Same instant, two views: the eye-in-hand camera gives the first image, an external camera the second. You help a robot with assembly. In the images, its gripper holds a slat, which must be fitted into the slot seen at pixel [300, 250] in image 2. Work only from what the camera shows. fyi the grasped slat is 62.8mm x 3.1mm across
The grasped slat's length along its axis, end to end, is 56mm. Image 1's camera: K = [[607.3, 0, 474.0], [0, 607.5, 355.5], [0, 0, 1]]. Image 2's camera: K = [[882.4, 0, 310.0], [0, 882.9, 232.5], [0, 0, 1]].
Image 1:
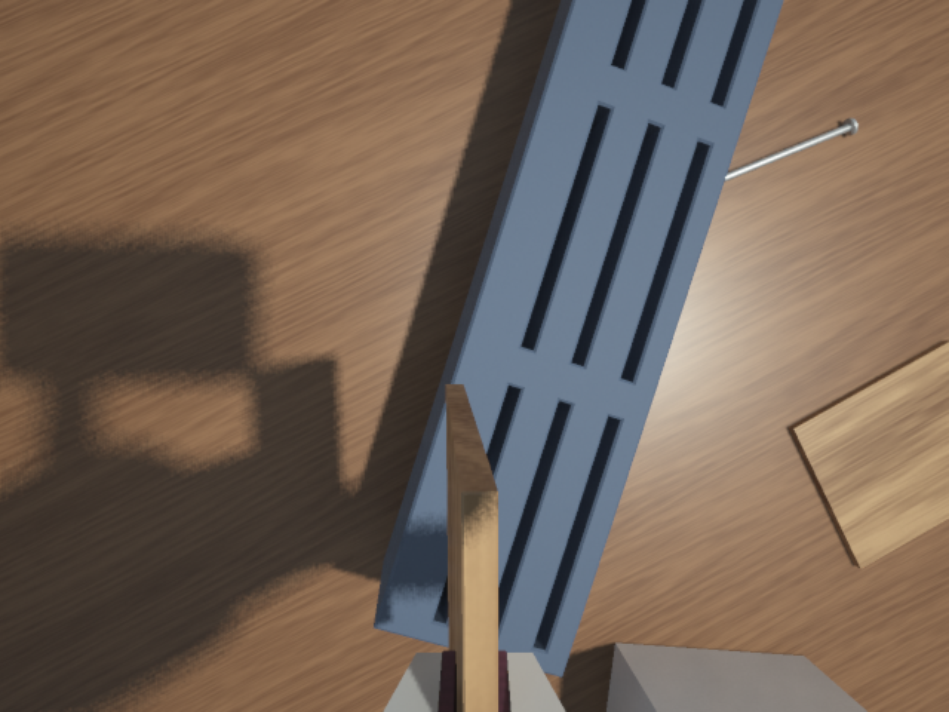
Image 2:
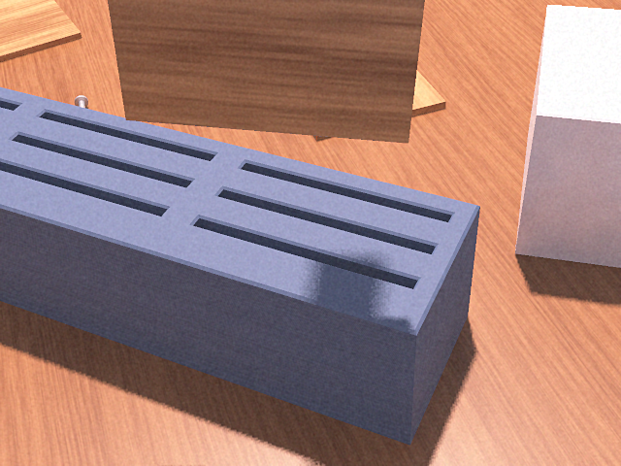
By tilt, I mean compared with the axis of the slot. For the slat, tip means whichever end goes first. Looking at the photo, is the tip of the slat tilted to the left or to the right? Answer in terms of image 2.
To the left.
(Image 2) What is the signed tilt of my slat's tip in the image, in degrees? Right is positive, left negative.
-3°
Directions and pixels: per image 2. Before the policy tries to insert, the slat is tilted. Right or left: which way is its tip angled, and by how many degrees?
Left, 3 degrees
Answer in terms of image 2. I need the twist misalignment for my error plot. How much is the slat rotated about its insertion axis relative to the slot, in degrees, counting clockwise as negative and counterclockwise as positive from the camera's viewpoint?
18°
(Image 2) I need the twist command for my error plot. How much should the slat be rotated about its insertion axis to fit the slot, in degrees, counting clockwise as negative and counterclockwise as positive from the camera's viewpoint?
-18°
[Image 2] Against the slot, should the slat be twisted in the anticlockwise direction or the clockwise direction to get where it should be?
clockwise
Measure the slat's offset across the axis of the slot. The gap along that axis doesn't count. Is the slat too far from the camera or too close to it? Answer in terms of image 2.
Too close to the camera, by 7 mm.
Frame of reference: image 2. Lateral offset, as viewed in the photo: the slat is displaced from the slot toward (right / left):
Left
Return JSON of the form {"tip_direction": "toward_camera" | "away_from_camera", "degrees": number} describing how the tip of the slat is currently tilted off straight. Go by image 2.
{"tip_direction": "away_from_camera", "degrees": 2}
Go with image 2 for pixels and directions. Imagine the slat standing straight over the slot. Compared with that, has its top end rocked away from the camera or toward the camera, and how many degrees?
Toward the camera, 2 degrees.
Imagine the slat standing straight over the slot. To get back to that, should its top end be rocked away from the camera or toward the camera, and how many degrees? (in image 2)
Away from the camera, 2 degrees.
